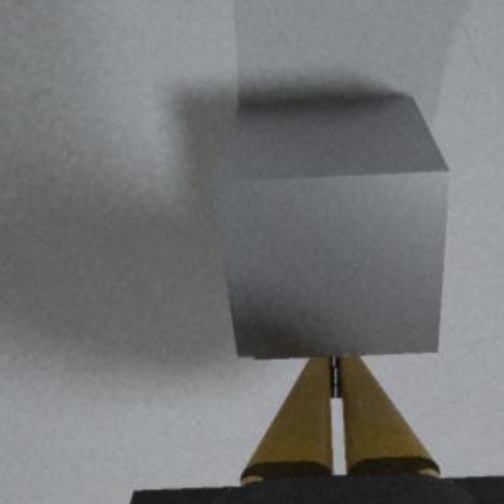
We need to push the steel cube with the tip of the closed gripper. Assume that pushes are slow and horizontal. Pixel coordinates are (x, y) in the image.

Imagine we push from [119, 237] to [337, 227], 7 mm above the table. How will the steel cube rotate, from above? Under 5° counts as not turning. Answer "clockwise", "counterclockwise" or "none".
counterclockwise
